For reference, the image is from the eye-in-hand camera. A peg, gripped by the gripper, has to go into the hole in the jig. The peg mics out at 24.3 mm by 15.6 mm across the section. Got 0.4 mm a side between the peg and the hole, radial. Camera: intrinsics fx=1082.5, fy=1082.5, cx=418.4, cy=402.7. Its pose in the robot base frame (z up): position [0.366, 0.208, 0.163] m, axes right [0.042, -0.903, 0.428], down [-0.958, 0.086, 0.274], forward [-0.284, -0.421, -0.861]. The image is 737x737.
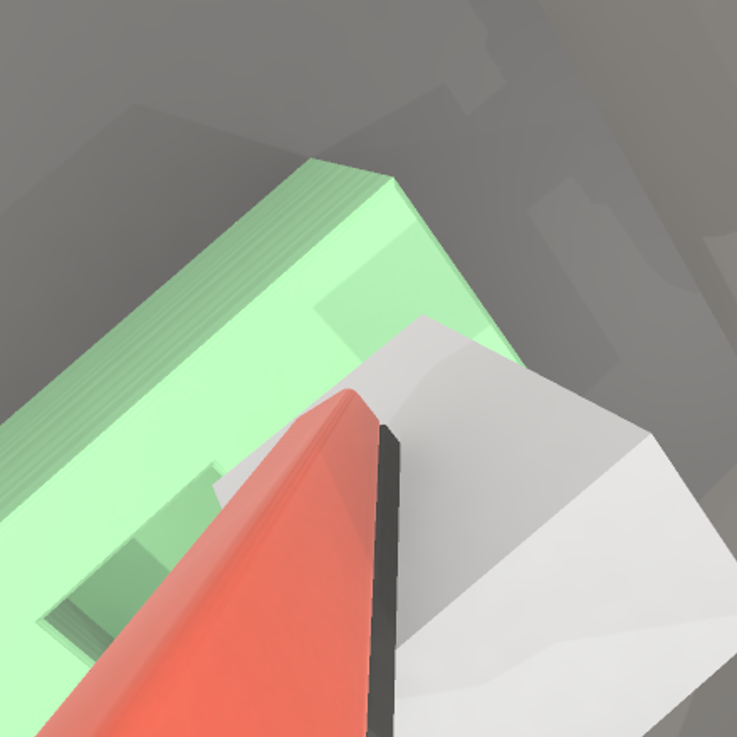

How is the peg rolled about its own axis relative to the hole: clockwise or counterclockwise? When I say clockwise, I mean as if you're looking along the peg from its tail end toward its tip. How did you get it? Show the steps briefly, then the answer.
Across its tip, its midline runs from x=266, y=545 to x=469, y=377
Matched to the hole, that would run from x=268, y=548 to x=467, y=375
So it's rolled about 2° clockwise
Answer: clockwise
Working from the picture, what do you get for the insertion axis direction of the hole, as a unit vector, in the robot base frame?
[0.00, 0.00, -1.00]
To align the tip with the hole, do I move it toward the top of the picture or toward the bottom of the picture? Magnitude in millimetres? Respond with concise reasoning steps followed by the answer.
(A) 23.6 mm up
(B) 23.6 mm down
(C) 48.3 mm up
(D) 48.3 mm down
Tip at x=368, y=460, hole at x=177, y=587
Gap along the axis ≈ 28.6 mm
Pushed straight in, it lands at x=272, y=381
Its miss has a component of 189.0 px toward the top of the picture
Scale that way ≈ 8.01 px/mm
Offset = 189.0 / 8.01 = 23.6 mm
Answer: B
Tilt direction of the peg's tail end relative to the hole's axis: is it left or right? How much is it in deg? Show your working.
Tip at x=368, y=460
30 mm back along its center line: x=485, y=588
If it were straight, that would be at x=538, y=600
The difference has a component of 52.6 px left
At about 13.16 px/mm, that's 52.6 / 13.16 = 4.0 mm
Its tail end leans asin(4.0 / 30) = 8° that way, so its tip points right
Answer: 8° left
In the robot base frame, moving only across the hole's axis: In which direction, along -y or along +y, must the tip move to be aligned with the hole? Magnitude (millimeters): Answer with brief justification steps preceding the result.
Move right ≈ -12.6 mm, along [0.05, -1.00, 0.00]
Move toward the bottom of the picture ≈ 23.6 mm, along [-1.00, -0.05, 0.00]
y: -12.6 × -1.0 + 23.6 × -0.05 = 11.4 mm
Answer: 11.4 mm +y
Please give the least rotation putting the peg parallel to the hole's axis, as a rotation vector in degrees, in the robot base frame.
[8, -3, 0]
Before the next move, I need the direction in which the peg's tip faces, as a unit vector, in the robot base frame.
[-0.05, -0.14, -0.99]
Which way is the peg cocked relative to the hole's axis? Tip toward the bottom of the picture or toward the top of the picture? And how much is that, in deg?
3° down
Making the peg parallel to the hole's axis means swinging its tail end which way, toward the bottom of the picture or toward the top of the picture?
down
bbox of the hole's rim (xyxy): [44, 467, 298, 702]
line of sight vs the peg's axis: 23°
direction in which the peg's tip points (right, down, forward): [-0.30, -0.24, 0.92]
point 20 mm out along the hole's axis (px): x=223, y=670
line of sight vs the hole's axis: 29°
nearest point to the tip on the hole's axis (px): x=248, y=715
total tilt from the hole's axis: 8°
